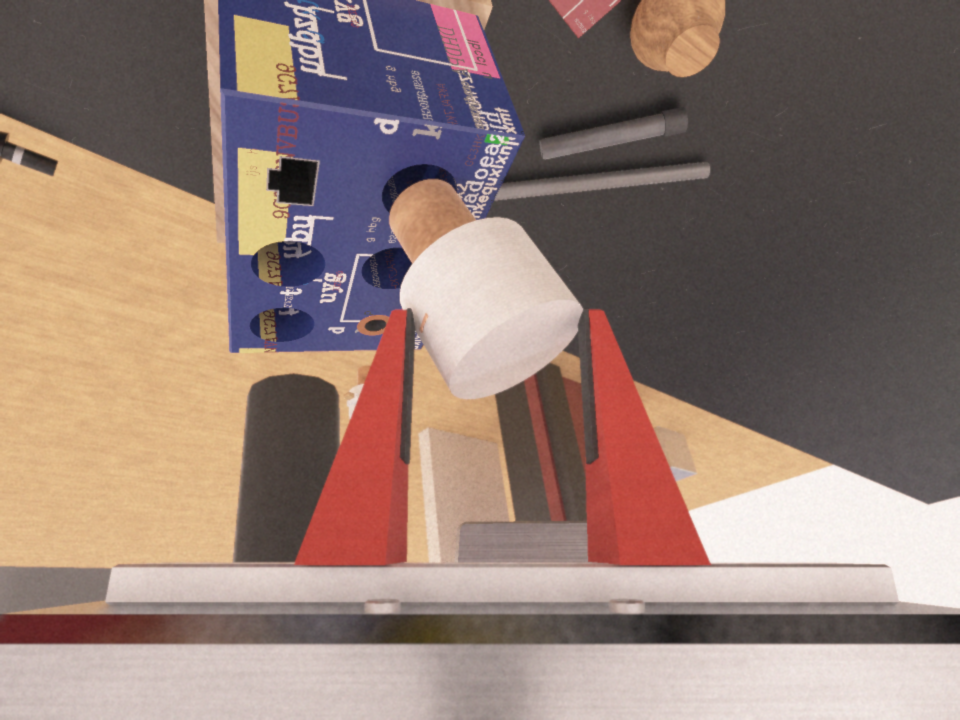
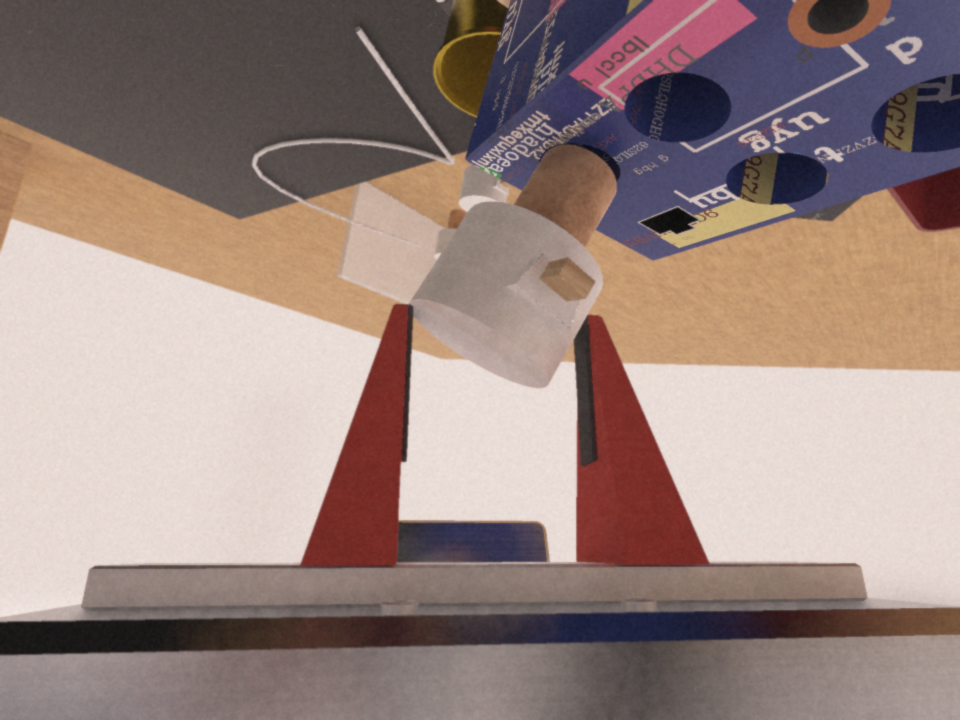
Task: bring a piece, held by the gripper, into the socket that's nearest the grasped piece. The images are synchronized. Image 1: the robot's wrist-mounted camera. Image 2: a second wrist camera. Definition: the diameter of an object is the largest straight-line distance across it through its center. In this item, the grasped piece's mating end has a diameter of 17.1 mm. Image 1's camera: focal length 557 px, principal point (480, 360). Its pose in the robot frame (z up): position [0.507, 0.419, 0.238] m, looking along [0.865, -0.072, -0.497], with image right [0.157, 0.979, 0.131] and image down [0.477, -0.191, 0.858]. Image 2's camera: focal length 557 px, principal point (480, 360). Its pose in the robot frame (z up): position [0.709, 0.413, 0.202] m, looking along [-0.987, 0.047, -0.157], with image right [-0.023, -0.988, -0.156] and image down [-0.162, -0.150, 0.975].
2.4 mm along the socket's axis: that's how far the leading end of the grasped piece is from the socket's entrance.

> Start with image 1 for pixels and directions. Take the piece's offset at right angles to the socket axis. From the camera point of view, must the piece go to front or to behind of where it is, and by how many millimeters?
To front, 2.0 mm

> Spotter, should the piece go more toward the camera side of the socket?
Yes

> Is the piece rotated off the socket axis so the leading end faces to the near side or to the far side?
near side

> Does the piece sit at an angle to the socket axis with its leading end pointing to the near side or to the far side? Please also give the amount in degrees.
near side, 2 degrees

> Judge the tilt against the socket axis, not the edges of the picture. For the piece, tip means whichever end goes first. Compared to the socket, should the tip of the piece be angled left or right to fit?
Right.

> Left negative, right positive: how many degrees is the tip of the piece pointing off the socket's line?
-16°
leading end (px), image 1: (422, 208)
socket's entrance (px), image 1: (420, 194)
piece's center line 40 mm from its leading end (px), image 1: (509, 340)
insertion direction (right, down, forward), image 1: [-0.23, -0.86, 0.46]
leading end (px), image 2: (580, 174)
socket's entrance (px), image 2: (579, 168)
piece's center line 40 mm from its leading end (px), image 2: (486, 331)
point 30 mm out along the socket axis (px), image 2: (548, 298)
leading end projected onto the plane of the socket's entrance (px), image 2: (582, 164)
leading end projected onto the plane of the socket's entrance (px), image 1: (420, 200)
